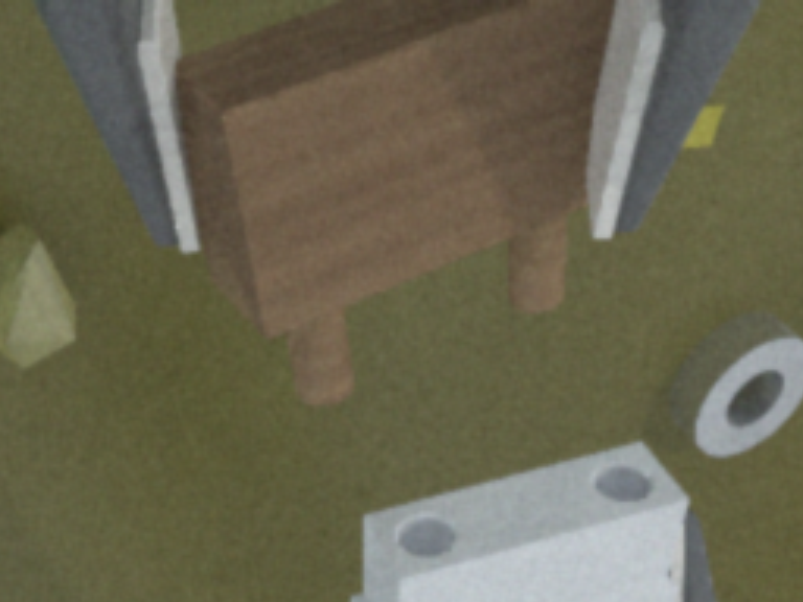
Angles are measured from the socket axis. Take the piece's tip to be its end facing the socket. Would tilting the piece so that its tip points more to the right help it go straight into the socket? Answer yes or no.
no

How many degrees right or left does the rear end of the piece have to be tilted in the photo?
6° right.

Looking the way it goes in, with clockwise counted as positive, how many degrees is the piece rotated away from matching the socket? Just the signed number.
-8

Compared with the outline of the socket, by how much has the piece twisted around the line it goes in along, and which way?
Anticlockwise, 8°.

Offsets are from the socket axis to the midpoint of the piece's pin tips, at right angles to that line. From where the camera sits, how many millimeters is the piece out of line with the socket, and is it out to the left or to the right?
14.7 mm, to the left

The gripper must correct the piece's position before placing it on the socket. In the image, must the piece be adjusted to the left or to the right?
To the right

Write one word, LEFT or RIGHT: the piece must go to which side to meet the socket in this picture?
RIGHT

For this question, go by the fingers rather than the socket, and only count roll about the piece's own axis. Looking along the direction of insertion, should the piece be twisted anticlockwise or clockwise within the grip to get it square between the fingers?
clockwise

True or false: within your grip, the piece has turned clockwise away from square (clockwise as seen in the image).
False
